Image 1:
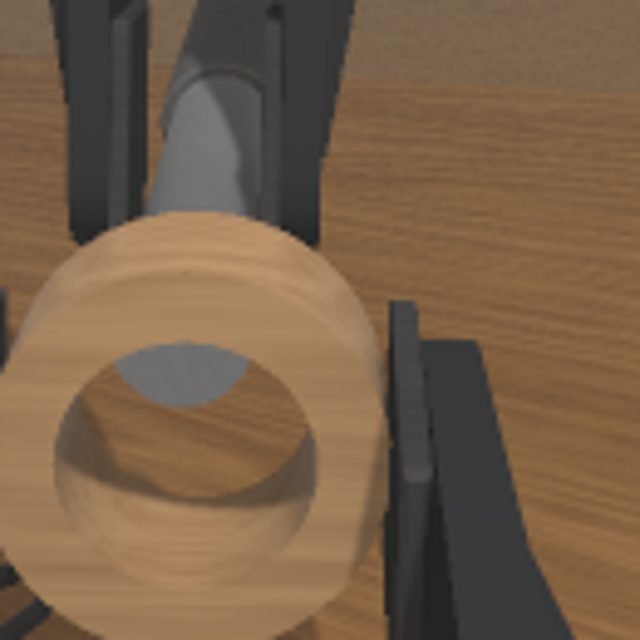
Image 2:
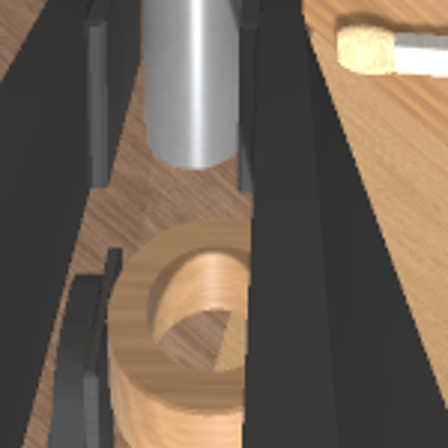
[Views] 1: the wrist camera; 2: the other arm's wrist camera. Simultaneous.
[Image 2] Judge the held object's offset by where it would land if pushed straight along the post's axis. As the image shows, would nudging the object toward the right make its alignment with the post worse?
Yes
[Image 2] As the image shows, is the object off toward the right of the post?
Yes
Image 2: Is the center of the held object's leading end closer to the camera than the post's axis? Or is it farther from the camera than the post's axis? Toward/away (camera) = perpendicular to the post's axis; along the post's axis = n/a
closer
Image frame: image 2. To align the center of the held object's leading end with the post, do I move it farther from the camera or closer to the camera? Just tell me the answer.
farther
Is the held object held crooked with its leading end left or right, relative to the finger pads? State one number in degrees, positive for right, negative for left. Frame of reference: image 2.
-1
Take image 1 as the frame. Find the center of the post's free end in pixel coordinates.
(181,339)
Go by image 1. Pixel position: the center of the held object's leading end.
(198,386)
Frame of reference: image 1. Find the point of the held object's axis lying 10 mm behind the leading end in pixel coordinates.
(185,466)
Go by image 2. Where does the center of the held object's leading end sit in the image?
(215,304)
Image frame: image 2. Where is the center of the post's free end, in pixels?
(195,130)
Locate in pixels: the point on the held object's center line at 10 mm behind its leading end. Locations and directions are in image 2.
(214,370)
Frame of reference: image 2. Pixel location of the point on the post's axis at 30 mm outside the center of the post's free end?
(196,332)
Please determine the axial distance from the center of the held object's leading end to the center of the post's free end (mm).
18.8
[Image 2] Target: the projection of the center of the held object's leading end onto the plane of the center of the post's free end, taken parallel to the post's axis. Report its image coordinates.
(215,170)
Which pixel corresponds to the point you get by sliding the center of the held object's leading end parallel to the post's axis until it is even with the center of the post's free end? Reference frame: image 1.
(215,272)
